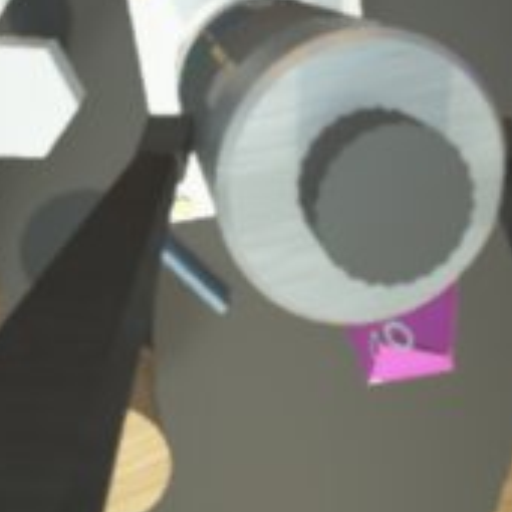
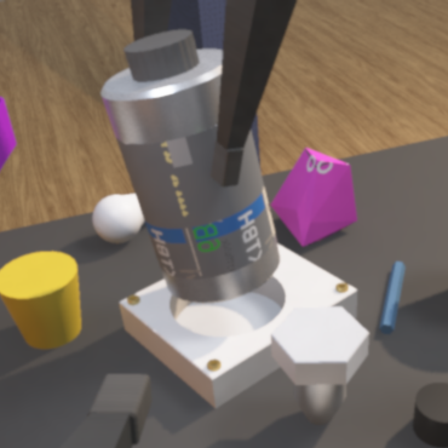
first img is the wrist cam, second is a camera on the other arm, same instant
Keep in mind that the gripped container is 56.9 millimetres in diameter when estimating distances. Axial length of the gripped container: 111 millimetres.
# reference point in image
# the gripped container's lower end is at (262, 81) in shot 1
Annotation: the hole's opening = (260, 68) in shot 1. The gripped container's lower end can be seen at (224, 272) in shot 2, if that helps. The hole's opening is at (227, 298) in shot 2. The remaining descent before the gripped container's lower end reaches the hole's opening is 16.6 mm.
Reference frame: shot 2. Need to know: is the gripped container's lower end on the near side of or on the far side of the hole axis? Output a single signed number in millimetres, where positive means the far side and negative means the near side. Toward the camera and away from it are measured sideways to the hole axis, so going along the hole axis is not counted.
-0.2
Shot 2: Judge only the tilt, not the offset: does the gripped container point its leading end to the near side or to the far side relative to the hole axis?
near side
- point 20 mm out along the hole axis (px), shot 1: (263, 85)
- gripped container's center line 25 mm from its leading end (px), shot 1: (280, 97)
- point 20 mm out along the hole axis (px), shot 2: (224, 265)
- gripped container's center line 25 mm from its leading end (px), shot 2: (211, 227)
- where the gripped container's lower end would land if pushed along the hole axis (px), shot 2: (226, 299)
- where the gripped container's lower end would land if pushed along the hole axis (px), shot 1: (260, 67)
